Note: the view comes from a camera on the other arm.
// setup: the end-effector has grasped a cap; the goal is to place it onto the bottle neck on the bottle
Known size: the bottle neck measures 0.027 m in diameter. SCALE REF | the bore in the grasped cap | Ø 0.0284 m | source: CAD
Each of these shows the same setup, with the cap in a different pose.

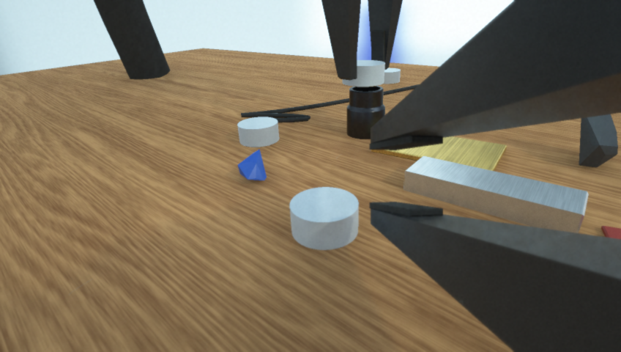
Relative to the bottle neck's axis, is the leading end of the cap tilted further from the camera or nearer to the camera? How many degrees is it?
nearer, 1 degree

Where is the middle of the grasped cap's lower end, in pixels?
(362, 82)

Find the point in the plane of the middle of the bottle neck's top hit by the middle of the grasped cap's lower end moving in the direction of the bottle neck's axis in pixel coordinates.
(362, 88)

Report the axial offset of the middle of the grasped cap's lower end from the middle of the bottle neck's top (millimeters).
4 mm

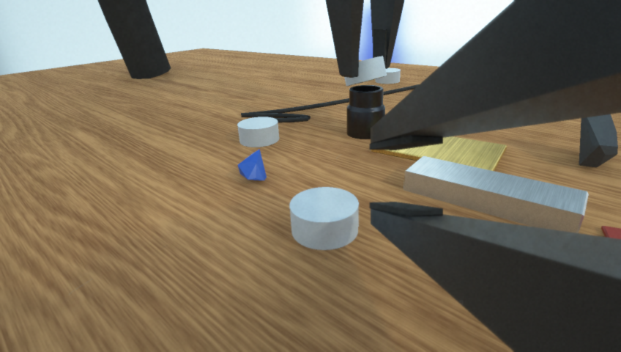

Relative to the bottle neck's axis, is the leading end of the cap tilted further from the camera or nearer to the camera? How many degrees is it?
nearer, 12 degrees

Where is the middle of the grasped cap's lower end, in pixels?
(366, 81)

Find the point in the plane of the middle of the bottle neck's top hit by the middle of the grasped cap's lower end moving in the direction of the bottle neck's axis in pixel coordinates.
(366, 87)

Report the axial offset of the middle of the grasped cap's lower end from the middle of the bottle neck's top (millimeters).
5 mm

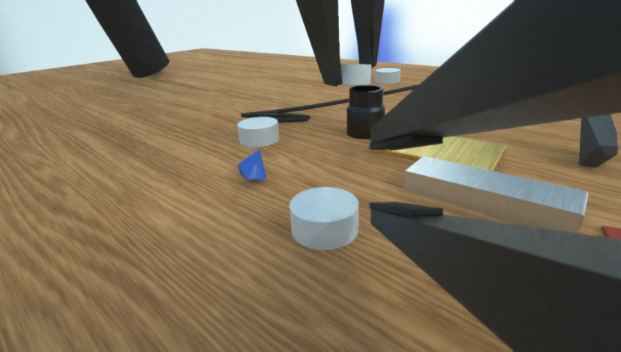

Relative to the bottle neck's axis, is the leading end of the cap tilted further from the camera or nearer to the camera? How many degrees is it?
nearer, 10 degrees

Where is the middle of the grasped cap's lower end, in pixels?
(349, 84)

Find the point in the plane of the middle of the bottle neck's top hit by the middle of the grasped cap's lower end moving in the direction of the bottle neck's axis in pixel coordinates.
(349, 88)

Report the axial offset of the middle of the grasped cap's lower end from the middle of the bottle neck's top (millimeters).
3 mm

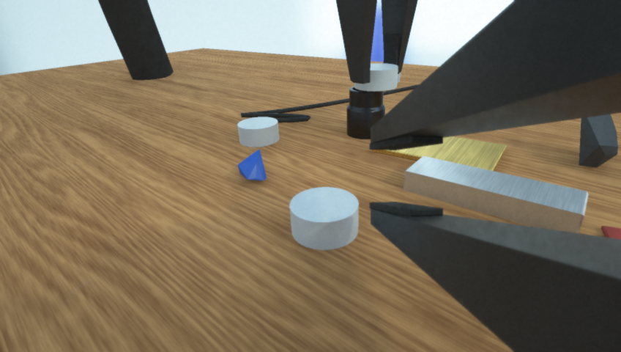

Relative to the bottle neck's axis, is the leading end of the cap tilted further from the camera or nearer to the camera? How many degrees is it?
0 degrees

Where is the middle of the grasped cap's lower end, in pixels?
(375, 86)

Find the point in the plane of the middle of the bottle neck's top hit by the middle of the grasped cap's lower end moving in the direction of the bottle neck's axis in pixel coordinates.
(375, 89)

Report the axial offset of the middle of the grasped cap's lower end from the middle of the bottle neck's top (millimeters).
2 mm

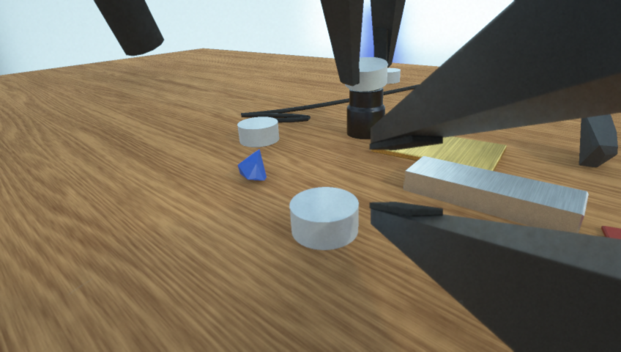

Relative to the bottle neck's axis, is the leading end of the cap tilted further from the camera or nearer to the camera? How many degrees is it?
further, 10 degrees

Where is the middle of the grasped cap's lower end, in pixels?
(365, 83)

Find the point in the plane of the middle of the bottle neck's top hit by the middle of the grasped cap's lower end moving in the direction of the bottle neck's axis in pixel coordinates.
(365, 88)

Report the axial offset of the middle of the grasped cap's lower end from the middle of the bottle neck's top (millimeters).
5 mm

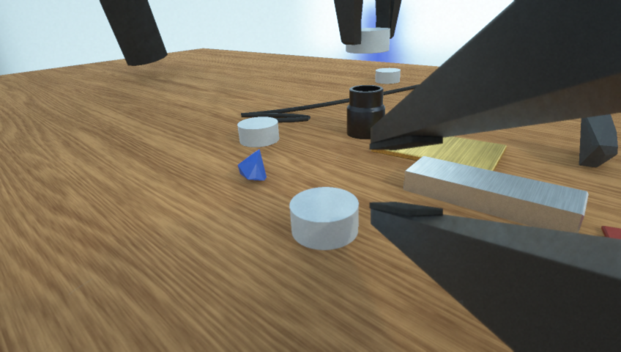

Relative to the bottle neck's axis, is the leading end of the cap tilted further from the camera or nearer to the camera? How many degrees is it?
0 degrees

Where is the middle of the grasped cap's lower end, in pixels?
(367, 50)

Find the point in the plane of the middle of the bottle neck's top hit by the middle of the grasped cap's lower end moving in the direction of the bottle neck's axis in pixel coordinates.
(366, 88)

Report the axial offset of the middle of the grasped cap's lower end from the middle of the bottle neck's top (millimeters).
28 mm

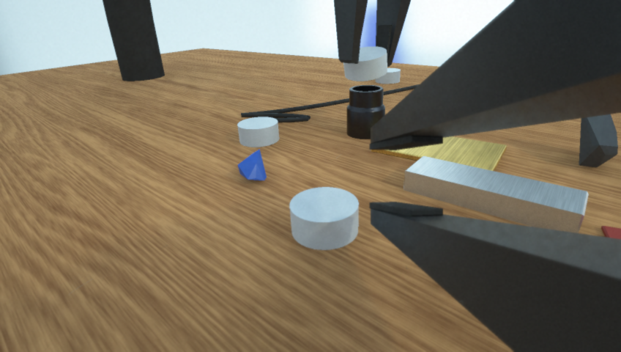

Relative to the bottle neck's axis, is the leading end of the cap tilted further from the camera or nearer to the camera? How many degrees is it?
further, 10 degrees

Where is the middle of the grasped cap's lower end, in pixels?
(365, 73)

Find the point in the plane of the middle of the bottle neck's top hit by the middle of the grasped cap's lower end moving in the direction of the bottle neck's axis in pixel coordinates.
(365, 89)

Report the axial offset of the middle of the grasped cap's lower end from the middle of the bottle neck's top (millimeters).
12 mm

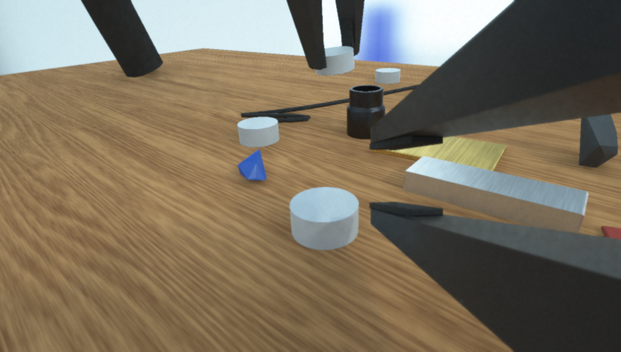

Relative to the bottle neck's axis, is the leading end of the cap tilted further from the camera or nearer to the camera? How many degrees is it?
further, 5 degrees

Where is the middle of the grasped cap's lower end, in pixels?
(335, 69)

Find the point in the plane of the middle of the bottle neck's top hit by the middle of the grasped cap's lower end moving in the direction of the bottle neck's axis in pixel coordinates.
(335, 84)

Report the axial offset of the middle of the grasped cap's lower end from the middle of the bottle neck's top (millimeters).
12 mm
